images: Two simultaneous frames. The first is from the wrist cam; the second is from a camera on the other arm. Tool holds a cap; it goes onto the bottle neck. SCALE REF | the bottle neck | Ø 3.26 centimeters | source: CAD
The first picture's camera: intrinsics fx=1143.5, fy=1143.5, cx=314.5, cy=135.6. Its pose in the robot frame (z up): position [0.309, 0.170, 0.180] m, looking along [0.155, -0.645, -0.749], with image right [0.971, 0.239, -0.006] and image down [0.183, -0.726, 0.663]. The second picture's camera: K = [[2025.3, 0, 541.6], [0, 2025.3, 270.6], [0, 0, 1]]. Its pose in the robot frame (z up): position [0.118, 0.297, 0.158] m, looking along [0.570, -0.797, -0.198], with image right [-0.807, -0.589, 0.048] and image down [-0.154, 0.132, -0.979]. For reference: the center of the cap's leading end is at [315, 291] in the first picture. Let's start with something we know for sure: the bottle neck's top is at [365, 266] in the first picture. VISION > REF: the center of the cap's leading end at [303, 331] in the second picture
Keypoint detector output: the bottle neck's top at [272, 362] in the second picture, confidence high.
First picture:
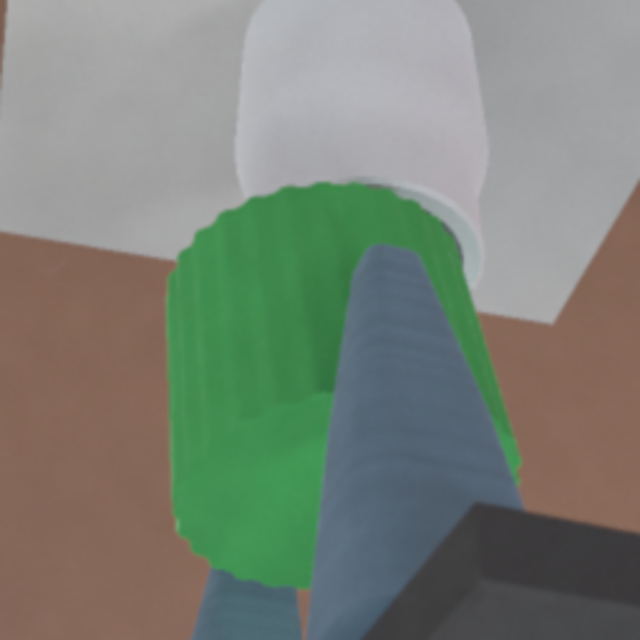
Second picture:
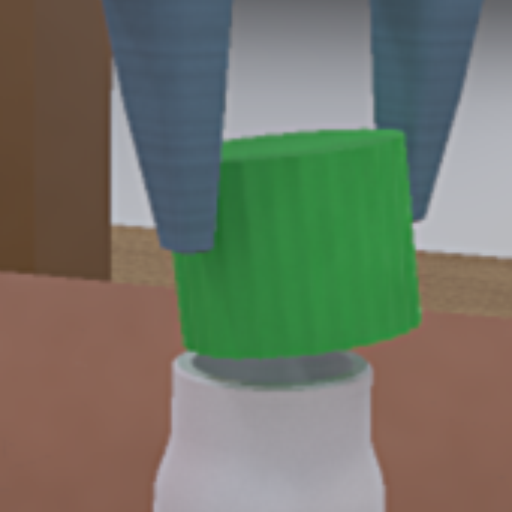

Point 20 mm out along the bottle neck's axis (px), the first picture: [369, 388]
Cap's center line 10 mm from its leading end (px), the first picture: [324, 350]
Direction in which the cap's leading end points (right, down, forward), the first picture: [-0.12, -0.64, 0.76]
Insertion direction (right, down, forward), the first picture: [0.01, -0.66, 0.75]
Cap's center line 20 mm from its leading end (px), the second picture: [290, 210]
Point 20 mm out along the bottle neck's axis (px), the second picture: [275, 243]
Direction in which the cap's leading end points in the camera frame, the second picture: [0.08, 0.98, 0.17]
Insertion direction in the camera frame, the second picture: [-0.05, 0.98, 0.20]
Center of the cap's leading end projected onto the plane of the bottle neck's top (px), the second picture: [302, 370]
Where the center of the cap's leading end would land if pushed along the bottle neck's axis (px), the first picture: [315, 254]
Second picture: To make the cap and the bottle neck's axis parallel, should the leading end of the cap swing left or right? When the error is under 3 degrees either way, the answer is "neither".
Left
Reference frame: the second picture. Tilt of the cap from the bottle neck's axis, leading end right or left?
Right
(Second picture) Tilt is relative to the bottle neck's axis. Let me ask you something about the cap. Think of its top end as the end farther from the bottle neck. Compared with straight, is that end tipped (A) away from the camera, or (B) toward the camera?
A
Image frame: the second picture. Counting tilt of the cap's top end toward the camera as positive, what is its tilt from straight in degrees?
-2°
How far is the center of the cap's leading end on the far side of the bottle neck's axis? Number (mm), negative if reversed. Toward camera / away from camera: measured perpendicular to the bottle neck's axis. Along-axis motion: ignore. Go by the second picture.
-5.5
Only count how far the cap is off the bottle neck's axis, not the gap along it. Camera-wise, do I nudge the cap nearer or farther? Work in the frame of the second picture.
farther
